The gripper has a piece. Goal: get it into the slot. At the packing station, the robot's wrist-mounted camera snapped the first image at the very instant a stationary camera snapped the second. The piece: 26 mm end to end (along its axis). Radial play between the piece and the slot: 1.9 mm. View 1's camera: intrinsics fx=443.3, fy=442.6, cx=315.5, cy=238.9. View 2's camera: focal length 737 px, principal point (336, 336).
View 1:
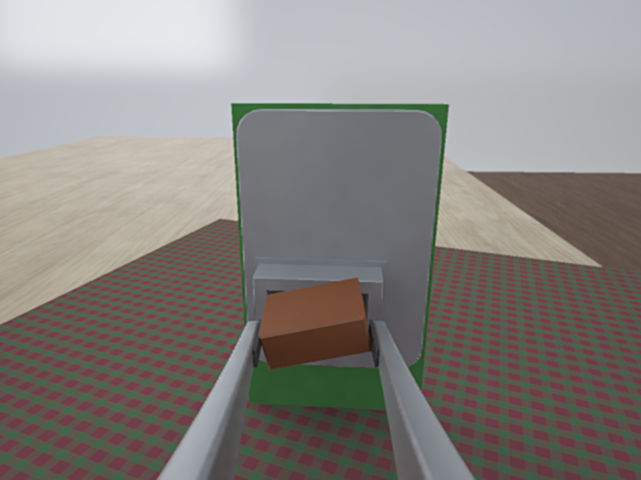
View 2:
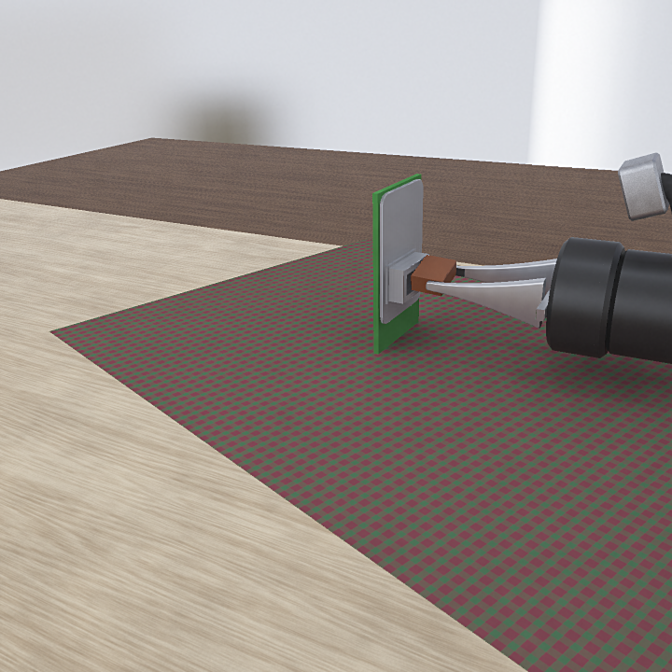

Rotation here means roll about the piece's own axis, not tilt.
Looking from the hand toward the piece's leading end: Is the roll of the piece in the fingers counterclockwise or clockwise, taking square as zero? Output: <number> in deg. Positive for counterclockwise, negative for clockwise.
13
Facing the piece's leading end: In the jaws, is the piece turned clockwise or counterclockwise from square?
clockwise
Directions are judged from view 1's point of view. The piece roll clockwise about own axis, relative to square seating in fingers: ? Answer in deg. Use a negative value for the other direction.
-13
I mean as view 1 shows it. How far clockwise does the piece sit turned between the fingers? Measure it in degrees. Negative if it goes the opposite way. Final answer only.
-13
